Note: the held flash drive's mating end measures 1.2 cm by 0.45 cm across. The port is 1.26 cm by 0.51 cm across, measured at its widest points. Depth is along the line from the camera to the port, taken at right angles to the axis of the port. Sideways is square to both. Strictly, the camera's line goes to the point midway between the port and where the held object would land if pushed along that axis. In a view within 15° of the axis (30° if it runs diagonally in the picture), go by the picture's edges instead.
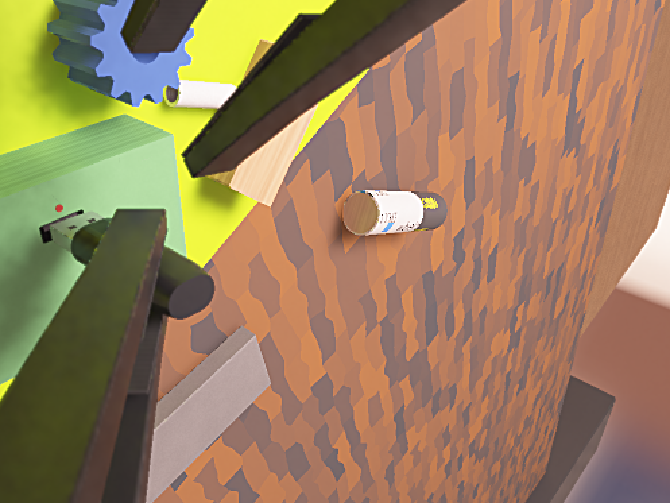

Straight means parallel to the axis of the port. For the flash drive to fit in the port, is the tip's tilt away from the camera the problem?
Yes
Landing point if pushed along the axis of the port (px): (65, 220)
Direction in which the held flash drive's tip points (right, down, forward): [-0.67, -0.34, 0.66]
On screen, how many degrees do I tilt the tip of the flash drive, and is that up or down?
2°, up
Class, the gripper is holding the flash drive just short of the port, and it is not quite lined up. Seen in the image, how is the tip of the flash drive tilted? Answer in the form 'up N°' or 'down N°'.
down 2°
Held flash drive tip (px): (72, 225)
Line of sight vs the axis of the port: 36°
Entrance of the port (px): (63, 226)
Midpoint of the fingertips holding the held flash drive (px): (145, 251)
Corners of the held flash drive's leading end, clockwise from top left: (48, 225), (92, 210), (95, 226), (52, 241)
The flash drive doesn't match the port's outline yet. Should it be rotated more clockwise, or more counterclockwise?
It should be rotated more counterclockwise.
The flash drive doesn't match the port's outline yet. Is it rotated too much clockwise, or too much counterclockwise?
It's rotated too much clockwise.
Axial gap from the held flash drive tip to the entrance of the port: 3.7 mm
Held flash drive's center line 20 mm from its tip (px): (114, 250)
